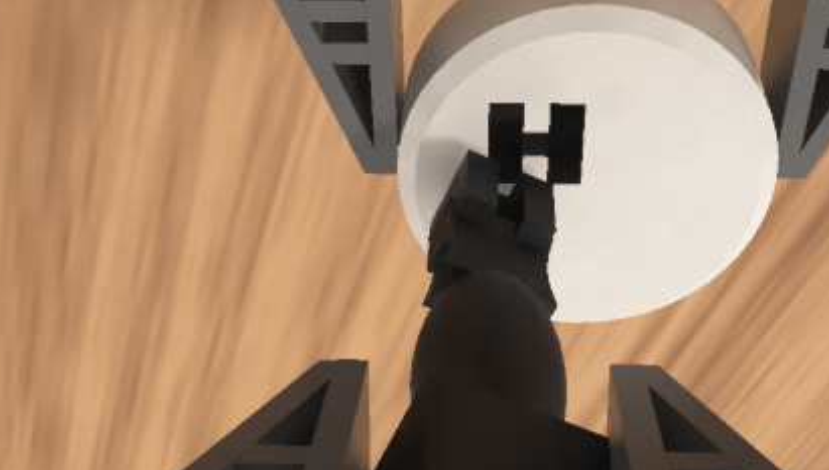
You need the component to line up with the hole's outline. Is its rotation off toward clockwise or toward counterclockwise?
It's off toward clockwise.

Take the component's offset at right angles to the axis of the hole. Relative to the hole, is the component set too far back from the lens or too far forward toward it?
Too far back from the lens, 6.5 mm.

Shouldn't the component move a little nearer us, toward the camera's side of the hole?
Yes

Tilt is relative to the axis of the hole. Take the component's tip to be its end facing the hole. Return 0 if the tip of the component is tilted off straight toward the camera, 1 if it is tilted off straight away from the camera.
1

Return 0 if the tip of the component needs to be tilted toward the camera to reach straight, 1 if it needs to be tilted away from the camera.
0

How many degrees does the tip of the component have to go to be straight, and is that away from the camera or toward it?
5°, toward the camera

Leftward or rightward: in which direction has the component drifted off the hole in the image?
Leftward
